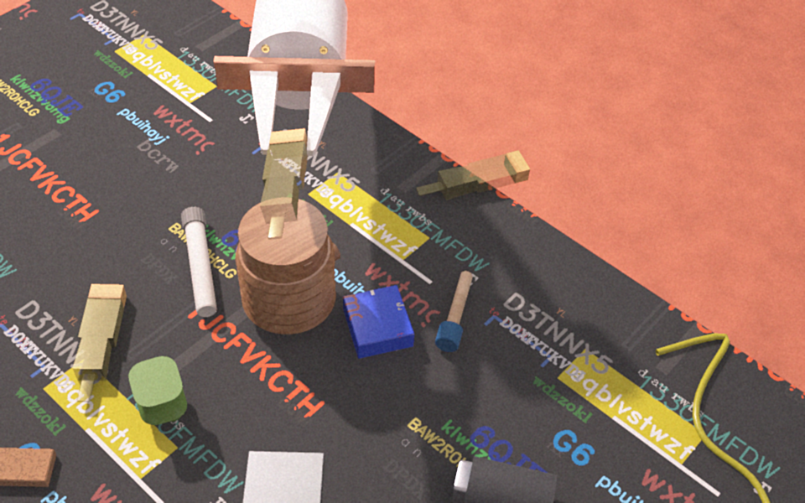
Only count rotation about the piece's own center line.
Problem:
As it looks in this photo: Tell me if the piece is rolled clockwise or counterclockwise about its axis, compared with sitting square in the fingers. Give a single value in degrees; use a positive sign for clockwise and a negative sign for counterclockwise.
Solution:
-11
